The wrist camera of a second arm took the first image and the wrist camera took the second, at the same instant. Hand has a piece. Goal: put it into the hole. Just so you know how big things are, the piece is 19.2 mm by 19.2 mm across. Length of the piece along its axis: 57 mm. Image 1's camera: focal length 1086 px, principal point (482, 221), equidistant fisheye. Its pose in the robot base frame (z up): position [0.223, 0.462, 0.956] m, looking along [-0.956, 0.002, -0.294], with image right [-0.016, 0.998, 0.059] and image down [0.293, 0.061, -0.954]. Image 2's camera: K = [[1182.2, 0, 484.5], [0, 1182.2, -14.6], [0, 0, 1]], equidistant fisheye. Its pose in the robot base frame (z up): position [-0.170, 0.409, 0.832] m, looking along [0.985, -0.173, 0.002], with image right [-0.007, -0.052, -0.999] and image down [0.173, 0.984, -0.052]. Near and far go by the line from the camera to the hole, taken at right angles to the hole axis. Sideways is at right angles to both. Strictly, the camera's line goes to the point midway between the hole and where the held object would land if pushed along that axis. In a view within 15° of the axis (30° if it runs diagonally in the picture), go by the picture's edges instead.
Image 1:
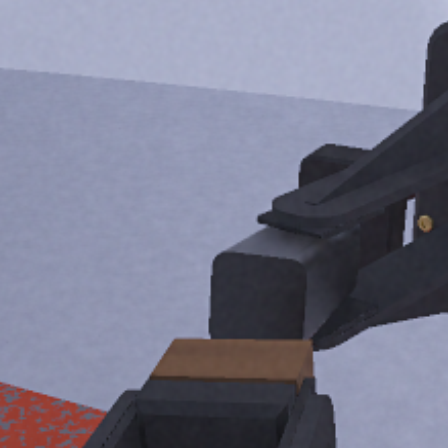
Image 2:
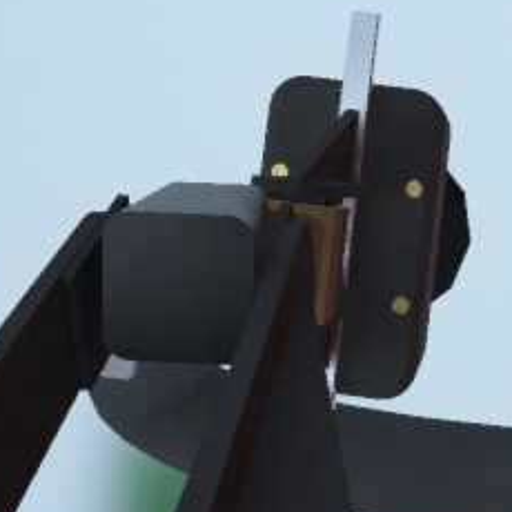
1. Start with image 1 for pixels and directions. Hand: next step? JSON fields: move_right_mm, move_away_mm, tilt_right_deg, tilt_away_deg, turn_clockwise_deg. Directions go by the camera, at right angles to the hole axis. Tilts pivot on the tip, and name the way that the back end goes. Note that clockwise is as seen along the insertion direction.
{"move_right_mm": 6.6, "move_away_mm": 2.3, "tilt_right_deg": -7, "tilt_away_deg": -7, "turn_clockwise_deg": 6}
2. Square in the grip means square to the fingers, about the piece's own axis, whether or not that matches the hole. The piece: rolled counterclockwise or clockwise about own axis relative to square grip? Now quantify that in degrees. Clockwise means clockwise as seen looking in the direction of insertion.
0°
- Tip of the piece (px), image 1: (257, 304)
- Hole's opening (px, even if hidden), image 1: (248, 402)
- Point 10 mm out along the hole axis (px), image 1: (260, 377)
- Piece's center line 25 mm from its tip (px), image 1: (288, 278)
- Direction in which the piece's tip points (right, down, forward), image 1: [-0.07, 0.15, -0.99]
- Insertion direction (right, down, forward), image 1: [-0.02, 0.30, -0.95]
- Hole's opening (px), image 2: (271, 259)
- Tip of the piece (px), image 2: (212, 238)
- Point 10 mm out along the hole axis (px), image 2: (261, 262)
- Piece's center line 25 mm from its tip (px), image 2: (199, 256)
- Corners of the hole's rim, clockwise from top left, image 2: (229, 203), (326, 217), (314, 315), (217, 301)
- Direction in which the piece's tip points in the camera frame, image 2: [-0.15, 0.10, 0.98]
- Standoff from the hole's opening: 31.2 mm
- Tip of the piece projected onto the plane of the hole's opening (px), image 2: (248, 232)
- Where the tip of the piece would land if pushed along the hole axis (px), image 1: (218, 374)
